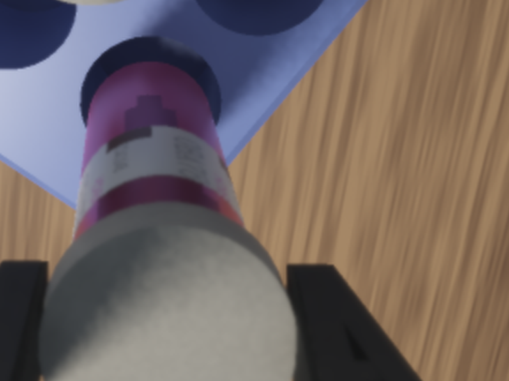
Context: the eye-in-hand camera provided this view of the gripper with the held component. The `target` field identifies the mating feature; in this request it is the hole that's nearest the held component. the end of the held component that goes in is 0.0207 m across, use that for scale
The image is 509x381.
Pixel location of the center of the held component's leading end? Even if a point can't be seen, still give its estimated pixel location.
[149, 119]
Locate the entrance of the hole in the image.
[150, 103]
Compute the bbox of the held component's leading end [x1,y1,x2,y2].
[94, 66, 204, 172]
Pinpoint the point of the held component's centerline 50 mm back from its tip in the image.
[158, 230]
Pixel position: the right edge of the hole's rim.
[221, 107]
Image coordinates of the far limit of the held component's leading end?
[146, 172]
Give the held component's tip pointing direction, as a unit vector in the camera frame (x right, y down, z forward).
[-0.02, -0.20, 0.98]
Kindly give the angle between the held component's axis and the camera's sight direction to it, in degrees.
16 degrees
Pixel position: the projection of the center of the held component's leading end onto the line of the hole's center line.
[150, 110]
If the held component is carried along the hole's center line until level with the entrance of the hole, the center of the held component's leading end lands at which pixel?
[149, 112]
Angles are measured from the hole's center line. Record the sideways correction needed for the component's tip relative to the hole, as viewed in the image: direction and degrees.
Right, 2°
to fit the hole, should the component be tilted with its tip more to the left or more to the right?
right
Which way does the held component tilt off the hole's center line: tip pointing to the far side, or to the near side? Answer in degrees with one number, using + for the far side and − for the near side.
6
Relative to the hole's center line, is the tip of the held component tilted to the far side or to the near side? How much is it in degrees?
far side, 6 degrees
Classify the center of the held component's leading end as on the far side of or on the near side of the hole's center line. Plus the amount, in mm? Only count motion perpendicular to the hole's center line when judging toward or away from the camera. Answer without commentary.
far side, 1.7 mm
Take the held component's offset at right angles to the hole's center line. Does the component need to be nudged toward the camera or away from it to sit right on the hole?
Toward it
